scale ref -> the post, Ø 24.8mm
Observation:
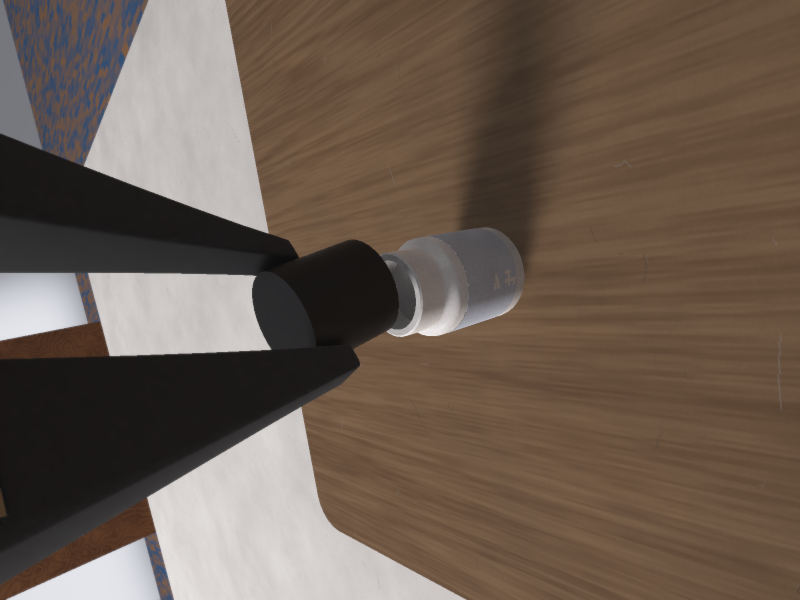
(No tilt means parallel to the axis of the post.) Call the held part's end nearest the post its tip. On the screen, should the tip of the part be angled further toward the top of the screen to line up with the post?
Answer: No
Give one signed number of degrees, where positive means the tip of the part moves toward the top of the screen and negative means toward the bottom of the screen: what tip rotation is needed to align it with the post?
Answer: -9.8
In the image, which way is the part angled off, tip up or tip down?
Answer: Tip up
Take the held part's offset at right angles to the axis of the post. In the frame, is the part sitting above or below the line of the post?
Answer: Above
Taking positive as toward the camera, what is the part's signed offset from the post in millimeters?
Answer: -3 mm
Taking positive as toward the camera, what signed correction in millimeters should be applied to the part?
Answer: +3 mm
